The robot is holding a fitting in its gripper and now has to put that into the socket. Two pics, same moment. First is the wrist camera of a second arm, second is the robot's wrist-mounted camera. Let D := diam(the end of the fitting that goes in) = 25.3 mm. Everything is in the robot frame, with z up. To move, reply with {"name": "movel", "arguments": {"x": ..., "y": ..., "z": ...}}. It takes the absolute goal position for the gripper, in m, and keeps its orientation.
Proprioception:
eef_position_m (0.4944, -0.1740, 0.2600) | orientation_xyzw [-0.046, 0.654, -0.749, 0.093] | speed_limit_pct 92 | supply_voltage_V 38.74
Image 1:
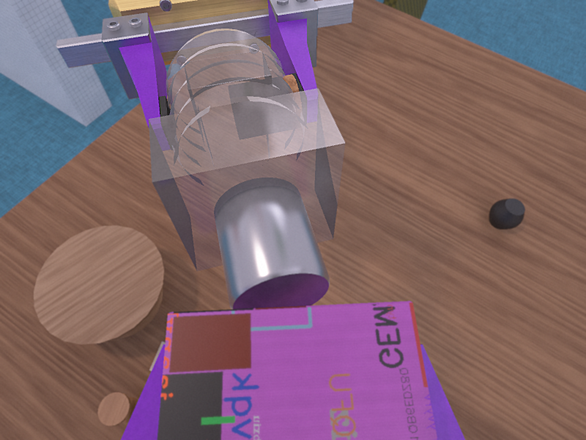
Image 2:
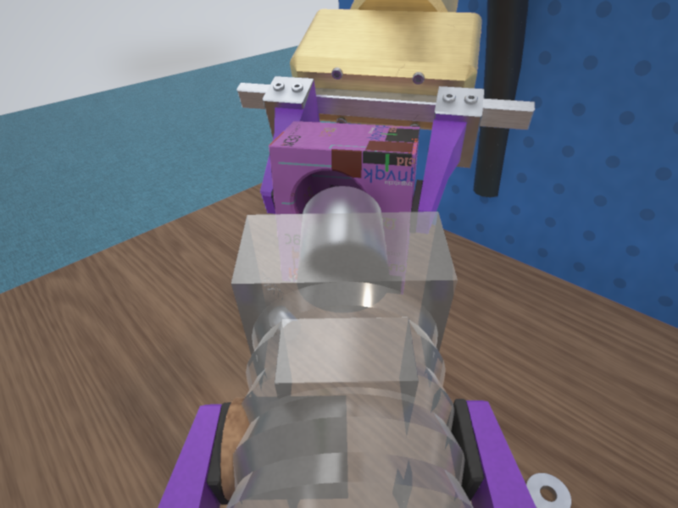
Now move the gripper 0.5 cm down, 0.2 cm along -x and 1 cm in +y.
{"name": "movel", "arguments": {"x": 0.4924, "y": -0.1640, "z": 0.2550}}
